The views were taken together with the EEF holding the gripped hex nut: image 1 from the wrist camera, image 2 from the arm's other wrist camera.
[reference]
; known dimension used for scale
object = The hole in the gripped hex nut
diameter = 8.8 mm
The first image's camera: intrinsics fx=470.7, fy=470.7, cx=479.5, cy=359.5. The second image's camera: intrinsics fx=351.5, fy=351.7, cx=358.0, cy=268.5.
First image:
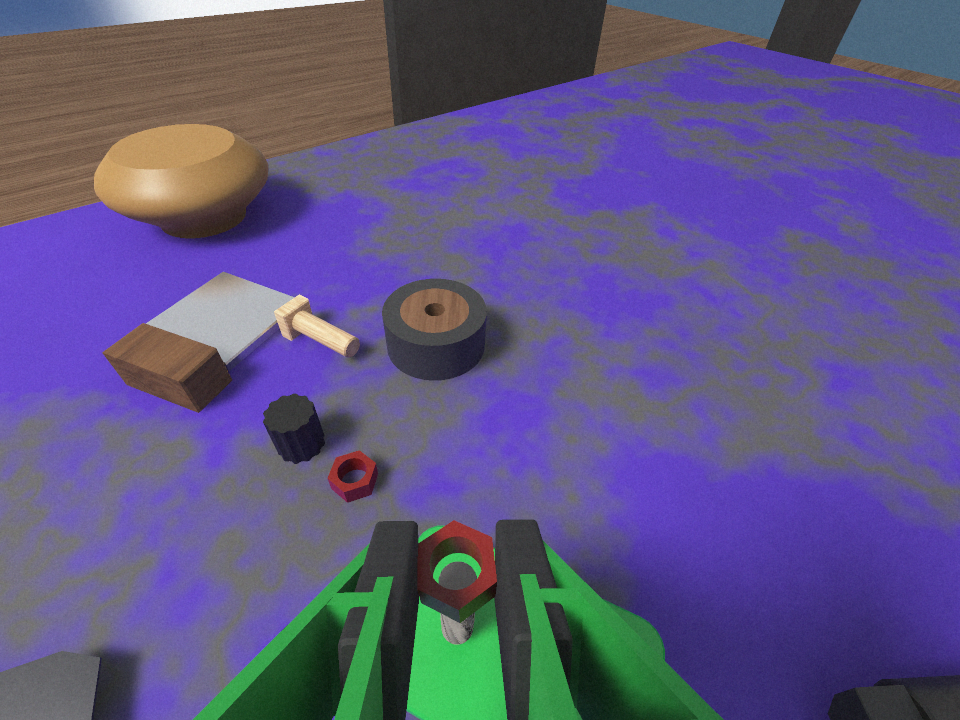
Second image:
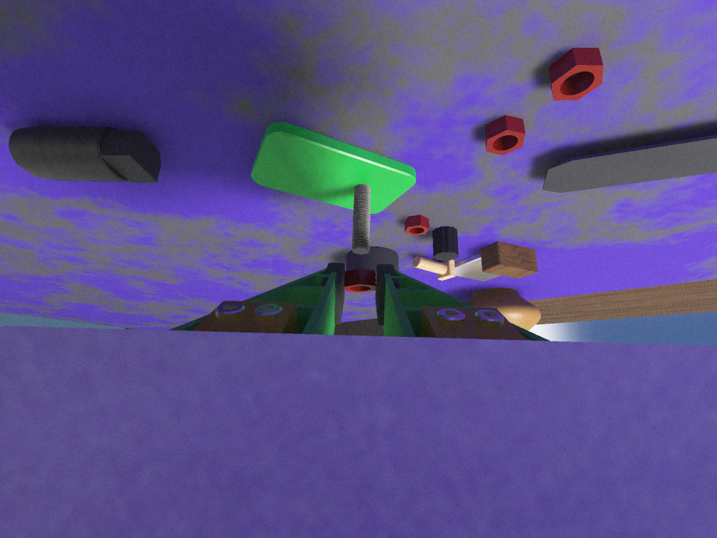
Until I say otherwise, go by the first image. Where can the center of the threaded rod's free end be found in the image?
(457, 580)
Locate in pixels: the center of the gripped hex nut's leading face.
(457, 577)
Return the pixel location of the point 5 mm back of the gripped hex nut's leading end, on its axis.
(456, 566)
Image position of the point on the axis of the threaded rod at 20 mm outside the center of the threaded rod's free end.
(458, 537)
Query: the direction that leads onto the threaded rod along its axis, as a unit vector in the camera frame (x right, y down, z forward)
[-0.04, 0.70, 0.72]
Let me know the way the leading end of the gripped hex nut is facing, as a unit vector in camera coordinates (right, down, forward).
[0.00, 0.71, 0.71]
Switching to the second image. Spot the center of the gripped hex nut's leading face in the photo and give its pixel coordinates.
(360, 273)
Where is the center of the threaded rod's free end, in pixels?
(360, 251)
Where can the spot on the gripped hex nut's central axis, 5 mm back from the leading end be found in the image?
(360, 284)
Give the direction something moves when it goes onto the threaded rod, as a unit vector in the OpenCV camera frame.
[0.03, -0.95, 0.32]
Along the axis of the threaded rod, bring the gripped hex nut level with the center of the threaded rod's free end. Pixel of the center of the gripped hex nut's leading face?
(360, 248)
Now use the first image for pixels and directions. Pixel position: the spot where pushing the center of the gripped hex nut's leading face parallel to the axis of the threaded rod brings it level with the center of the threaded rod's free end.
(457, 598)
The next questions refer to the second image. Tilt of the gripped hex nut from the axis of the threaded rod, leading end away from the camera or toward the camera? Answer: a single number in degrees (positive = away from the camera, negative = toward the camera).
-1
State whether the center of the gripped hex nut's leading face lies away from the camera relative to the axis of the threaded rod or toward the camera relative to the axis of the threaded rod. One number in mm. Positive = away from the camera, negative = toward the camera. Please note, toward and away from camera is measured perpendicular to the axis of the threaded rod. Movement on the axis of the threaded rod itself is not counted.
-3.4
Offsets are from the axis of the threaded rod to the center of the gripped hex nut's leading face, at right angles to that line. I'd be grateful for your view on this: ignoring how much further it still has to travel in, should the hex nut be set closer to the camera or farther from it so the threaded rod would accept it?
farther
